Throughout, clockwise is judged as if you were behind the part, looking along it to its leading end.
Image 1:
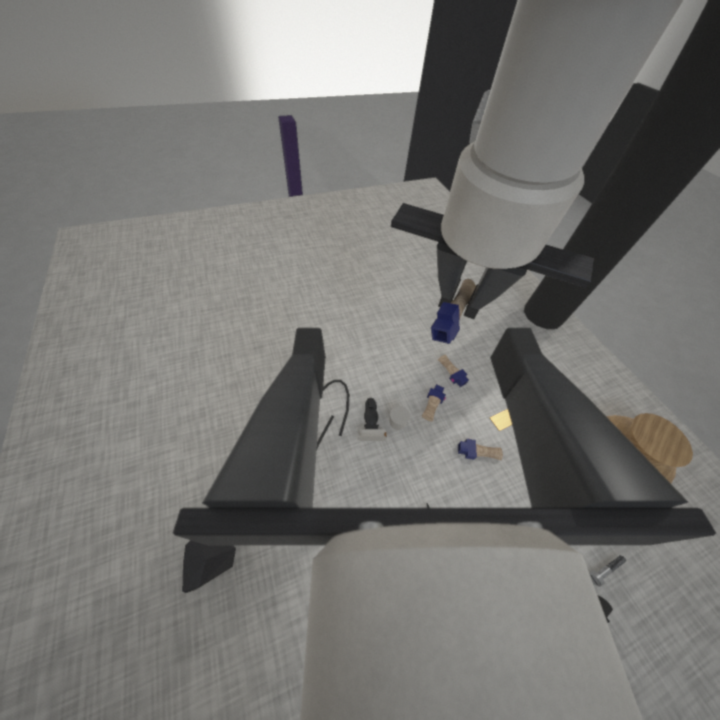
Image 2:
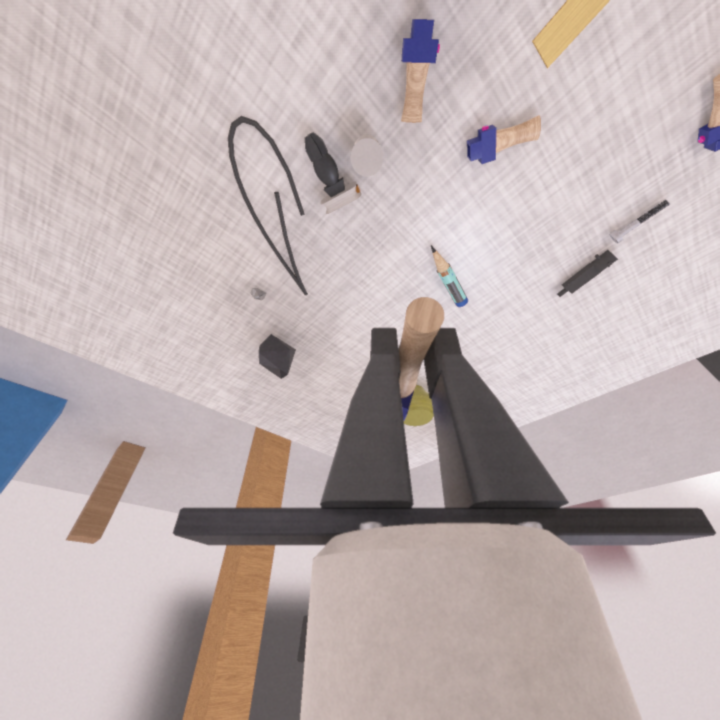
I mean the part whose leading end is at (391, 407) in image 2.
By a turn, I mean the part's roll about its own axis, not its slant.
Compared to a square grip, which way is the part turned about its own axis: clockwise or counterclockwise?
clockwise
